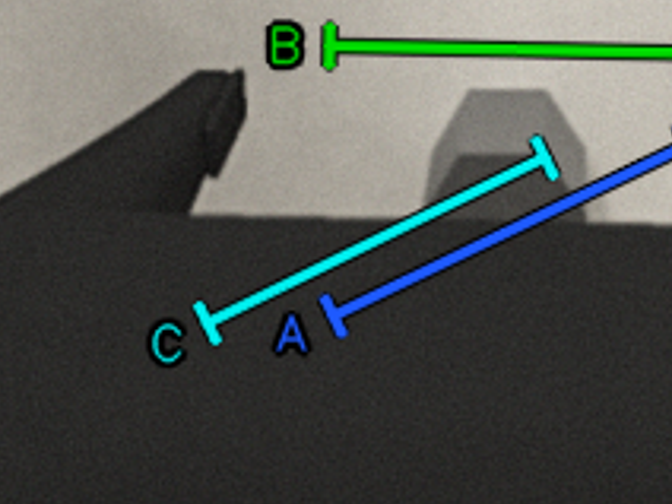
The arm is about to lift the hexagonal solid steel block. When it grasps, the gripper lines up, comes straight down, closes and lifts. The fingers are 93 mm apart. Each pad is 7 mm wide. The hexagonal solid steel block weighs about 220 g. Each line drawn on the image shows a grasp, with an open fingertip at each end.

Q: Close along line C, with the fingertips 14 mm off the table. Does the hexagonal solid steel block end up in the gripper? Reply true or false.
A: false
